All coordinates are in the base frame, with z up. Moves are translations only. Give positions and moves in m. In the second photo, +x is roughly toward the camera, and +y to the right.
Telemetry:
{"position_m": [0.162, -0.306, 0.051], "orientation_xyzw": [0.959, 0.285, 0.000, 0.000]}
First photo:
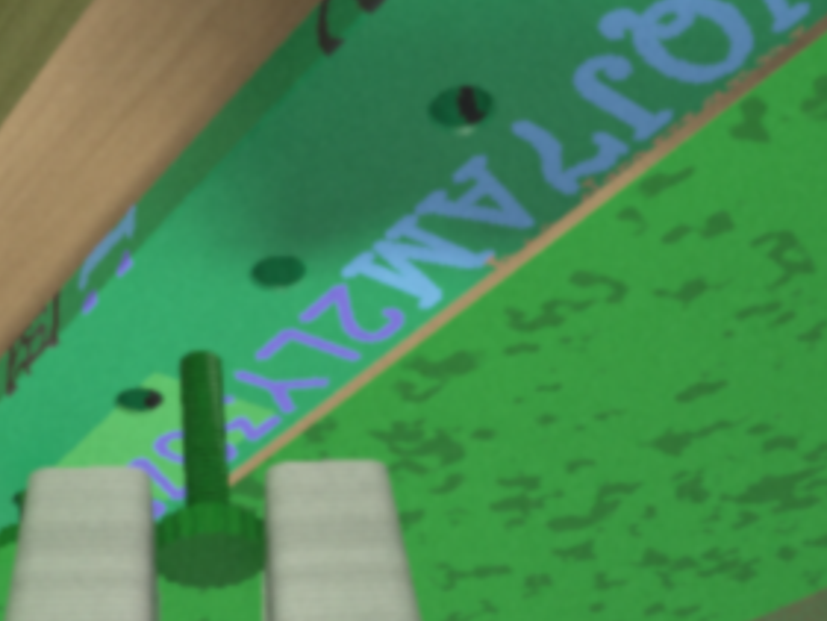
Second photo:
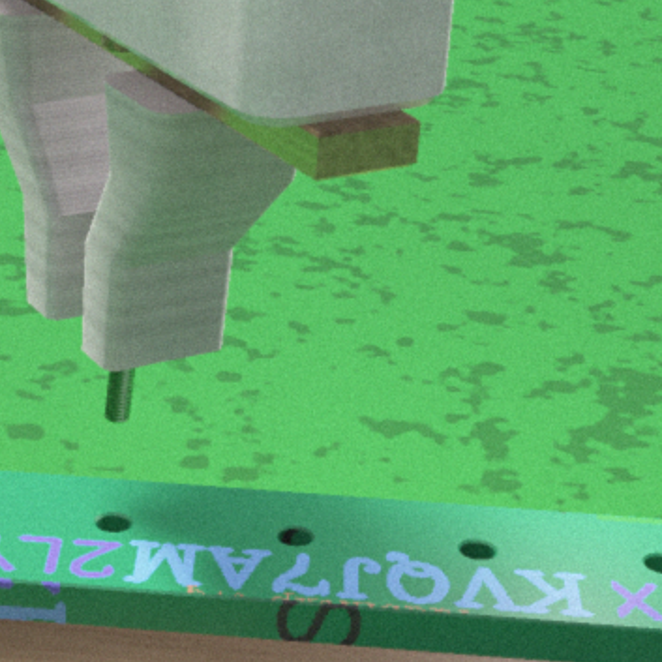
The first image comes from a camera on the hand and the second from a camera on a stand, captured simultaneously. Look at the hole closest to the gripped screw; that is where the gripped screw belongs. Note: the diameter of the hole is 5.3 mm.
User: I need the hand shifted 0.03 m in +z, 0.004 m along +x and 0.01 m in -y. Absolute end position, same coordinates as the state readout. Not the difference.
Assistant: [0.166, -0.316, 0.081]

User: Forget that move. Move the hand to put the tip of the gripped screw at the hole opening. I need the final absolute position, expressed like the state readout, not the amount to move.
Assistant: [0.171, -0.305, 0.038]
